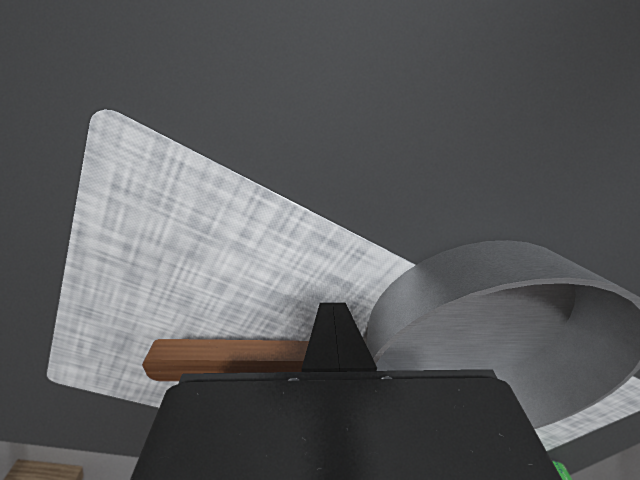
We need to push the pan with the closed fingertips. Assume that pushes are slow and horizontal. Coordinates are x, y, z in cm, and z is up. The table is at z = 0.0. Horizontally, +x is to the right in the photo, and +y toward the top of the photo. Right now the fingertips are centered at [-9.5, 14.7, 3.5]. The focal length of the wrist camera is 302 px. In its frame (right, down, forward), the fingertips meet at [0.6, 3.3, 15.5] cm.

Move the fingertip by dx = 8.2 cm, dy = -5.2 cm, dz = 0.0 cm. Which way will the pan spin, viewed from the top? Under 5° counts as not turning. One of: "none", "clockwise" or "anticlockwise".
none

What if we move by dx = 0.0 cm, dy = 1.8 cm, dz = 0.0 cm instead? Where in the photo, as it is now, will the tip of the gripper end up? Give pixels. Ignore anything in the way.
[333, 278]

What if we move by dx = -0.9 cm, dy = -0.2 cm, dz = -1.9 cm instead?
[315, 281]

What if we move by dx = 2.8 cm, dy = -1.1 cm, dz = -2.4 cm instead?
[375, 287]

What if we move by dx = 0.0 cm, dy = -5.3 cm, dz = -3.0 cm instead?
[328, 326]

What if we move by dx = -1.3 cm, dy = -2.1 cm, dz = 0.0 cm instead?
[308, 331]

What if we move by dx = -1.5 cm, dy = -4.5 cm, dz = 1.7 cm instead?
[305, 384]
